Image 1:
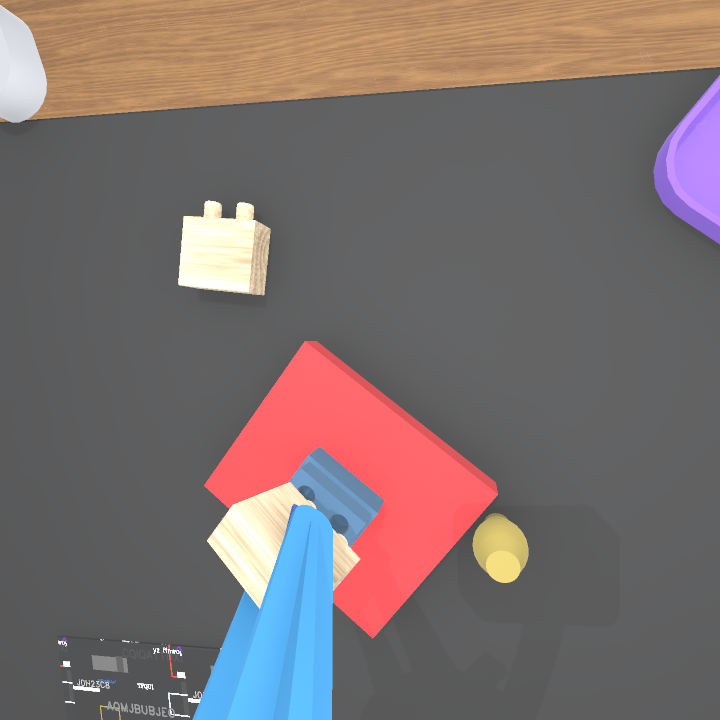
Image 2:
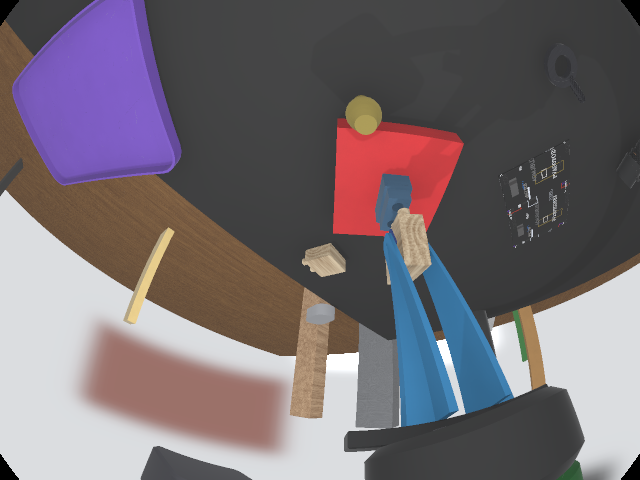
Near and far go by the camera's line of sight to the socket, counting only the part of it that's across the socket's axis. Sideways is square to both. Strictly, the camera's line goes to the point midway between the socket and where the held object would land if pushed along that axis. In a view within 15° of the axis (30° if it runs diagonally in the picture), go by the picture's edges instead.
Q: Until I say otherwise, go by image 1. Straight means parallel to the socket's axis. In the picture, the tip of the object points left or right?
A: right

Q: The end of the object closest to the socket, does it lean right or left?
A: It leans right.

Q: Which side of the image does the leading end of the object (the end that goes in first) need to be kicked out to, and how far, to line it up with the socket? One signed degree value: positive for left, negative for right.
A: 10°

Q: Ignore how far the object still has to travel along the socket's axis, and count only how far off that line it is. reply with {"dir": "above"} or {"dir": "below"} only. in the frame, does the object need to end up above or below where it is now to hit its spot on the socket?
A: {"dir": "above"}

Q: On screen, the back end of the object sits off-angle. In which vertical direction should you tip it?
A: Down

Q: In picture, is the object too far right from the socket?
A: Yes

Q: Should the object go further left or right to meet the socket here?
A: left
